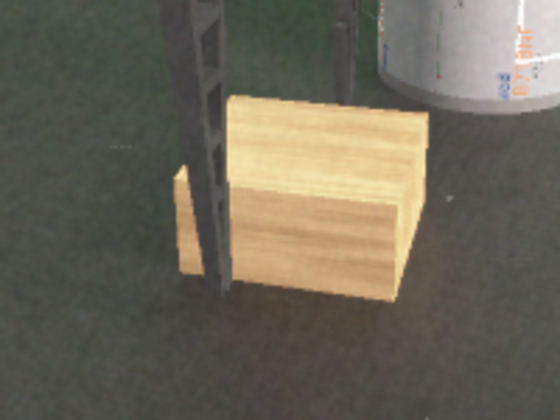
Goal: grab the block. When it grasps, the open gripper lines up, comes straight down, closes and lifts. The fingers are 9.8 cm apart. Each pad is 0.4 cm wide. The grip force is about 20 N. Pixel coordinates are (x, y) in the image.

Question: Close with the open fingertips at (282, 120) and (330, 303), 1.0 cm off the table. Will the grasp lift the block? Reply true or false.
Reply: true
